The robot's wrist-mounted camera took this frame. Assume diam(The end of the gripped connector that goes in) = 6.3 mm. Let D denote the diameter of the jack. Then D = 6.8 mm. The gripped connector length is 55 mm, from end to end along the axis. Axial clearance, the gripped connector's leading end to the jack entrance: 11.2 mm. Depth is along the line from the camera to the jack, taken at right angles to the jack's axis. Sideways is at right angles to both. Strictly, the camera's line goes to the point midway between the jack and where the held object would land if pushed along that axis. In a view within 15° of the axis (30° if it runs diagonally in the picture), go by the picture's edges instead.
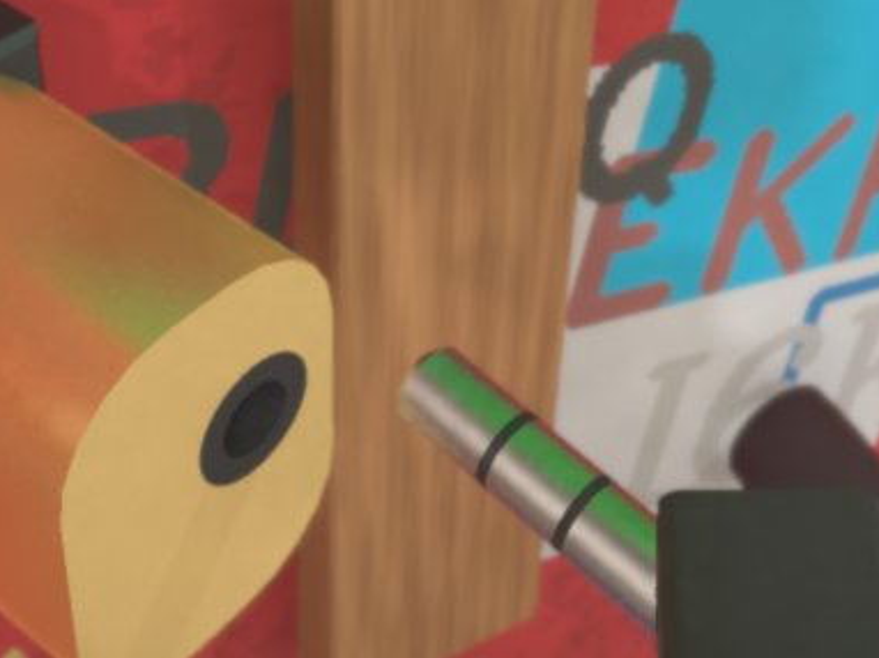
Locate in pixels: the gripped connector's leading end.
[419, 374]

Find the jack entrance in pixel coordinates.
[254, 418]

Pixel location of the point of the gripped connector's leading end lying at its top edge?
[438, 350]

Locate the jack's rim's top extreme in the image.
[280, 380]

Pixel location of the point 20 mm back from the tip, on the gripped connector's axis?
[617, 542]

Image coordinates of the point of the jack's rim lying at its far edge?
[272, 428]

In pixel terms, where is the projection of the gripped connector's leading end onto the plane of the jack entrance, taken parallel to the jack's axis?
[313, 305]

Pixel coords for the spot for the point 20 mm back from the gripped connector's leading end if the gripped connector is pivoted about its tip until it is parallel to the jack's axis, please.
[632, 512]

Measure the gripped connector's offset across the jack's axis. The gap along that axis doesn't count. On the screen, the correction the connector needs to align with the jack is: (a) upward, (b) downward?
(b) downward

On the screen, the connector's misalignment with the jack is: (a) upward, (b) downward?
(a) upward

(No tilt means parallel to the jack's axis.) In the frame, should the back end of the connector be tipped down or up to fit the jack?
up
